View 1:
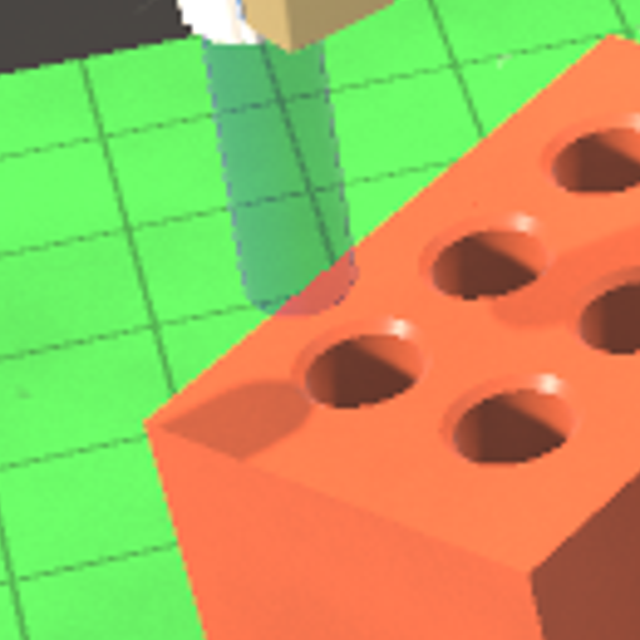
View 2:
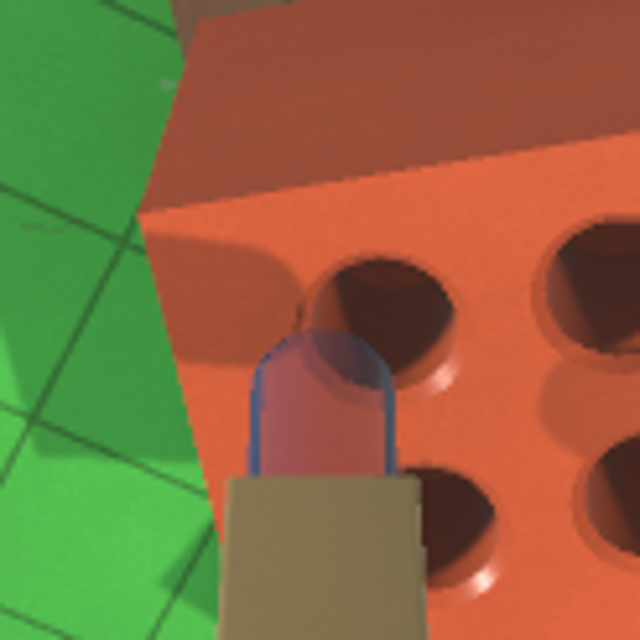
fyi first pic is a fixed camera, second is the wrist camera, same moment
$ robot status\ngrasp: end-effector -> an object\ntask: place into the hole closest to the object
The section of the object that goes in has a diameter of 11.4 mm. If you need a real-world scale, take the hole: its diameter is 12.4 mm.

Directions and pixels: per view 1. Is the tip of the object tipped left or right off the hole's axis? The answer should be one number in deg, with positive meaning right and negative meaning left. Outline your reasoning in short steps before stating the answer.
Tip at x=301, y=287
30 mm back along its center line: x=262, y=43
If it were straight, that would be at x=239, y=48
The difference has a component of 23.4 px right
At about 10.43 px/mm, that's 23.4 / 10.43 = 2.2 mm
Its rear end leans asin(2.2 / 30) = 4° that way, so its tip points left
=> -4

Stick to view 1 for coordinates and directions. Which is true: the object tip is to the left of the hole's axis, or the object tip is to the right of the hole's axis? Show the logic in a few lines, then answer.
Tip at x=301, y=287, hole at x=362, y=362
Gap along the axis ≈ 12.1 mm
Pushed straight in, it lands at x=324, y=379
Its miss has a component of 40.9 px left
Scale that way ≈ 9.93 px/mm
Offset = 40.9 / 9.93 = 4.1 mm
=> Left

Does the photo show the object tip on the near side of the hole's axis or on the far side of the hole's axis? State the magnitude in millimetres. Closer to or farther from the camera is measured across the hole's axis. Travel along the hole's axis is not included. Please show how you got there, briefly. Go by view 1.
View 1: tip at x=301, y=287, hole at x=362, y=362
View 2: tip at x=322, y=386, hole at x=382, y=331
Let g be the gap along the axis, d the offset away from view 1's camera, and s the offset to the right in view 1
s ≈ -4.1 mm
In view 1 it looks 8.9 mm out along the axis: 0.8 g + 0.6 d = 8.9
In view 2 it looks 4.9 mm out along the axis: 0.44 g - 0.82 d + 0.36 s = 4.9
Solving: g = 12.1 mm, d = -1.3 mm
=> Near side, 1.3 mm
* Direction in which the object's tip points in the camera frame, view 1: [-0.01, 0.80, 0.60]
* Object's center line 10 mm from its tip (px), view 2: x=322, y=450
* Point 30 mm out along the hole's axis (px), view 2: x=363, y=509
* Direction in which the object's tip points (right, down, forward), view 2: [0.00, -0.46, 0.89]
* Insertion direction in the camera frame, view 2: [0.07, -0.42, 0.90]
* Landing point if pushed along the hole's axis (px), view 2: x=332, y=321
